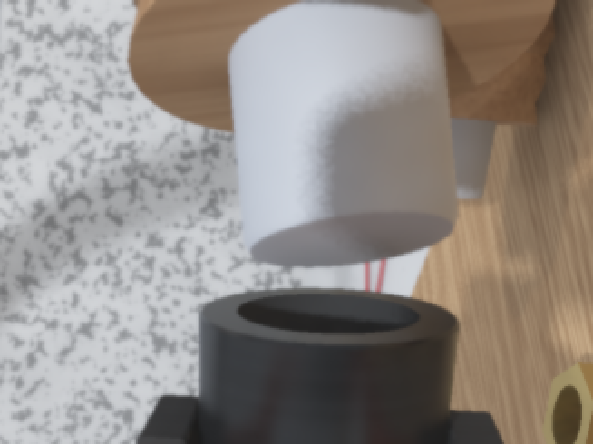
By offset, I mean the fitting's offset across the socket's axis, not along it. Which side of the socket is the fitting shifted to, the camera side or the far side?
The camera side, 11.9 mm.
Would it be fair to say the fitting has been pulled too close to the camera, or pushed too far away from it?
pulled
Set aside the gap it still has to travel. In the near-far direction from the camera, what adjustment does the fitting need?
Move it farther from the camera.
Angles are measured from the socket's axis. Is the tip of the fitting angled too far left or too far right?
Too far right
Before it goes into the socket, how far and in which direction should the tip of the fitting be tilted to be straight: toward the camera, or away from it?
22° away from the camera
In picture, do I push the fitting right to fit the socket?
No
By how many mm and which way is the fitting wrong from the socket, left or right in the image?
1.9 mm right
